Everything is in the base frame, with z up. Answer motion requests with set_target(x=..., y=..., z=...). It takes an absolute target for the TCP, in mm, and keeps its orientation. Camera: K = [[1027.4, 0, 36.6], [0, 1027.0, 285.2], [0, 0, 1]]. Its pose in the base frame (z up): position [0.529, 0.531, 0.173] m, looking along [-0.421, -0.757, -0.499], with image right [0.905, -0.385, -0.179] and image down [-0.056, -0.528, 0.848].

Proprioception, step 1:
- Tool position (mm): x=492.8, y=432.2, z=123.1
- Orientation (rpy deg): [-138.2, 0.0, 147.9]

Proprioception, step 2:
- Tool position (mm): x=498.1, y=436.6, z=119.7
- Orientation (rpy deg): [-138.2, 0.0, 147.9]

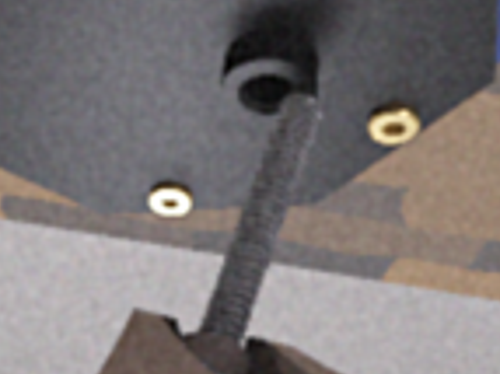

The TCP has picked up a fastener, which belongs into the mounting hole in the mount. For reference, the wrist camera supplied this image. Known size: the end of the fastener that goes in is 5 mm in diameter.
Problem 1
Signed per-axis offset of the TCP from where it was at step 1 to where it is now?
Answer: x=5.3, y=4.4, z=-3.4
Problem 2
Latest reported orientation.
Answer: [-138.2, 0.0, 147.9]
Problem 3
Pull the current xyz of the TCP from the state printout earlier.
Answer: x=498.1, y=436.6, z=119.7
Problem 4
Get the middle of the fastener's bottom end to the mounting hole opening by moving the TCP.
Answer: set_target(x=494.2, y=437.9, z=118.1)
